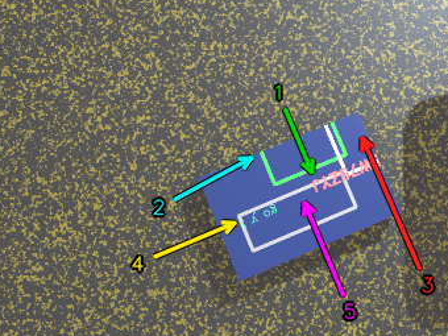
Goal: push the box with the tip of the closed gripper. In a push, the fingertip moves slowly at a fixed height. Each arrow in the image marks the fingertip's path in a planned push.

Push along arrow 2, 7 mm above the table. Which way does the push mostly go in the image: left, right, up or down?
right

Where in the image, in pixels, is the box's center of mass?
[299, 195]

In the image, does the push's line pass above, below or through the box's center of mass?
Above it

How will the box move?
It slides, and turns clockwise by about 30° (seen from above).
